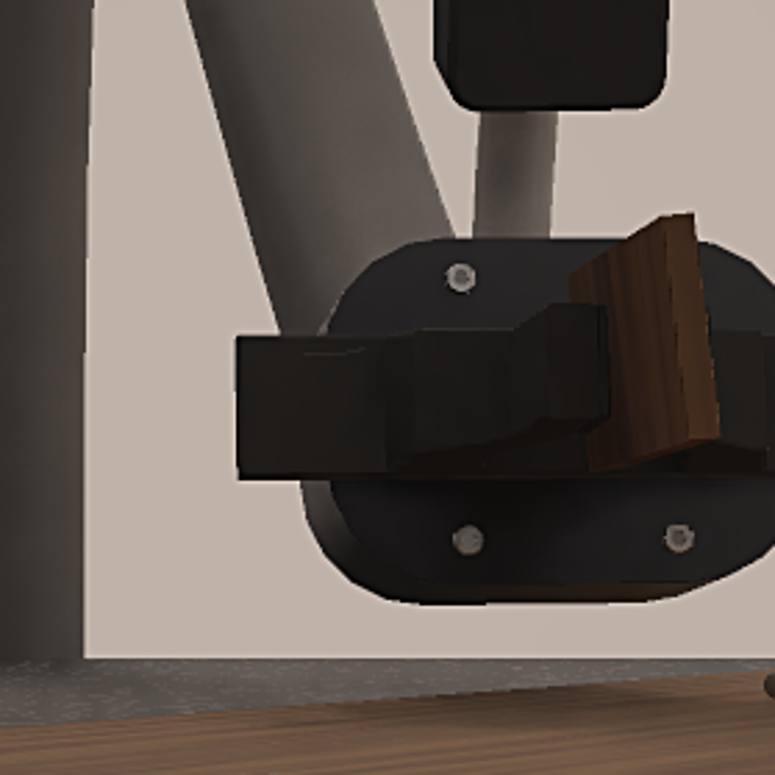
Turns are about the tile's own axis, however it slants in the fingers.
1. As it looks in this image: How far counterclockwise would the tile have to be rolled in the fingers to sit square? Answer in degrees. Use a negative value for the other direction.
-6
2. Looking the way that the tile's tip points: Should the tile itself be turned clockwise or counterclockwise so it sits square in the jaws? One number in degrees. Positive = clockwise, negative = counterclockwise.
-6
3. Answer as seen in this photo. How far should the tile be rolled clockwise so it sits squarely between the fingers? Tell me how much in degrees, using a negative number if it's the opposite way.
6
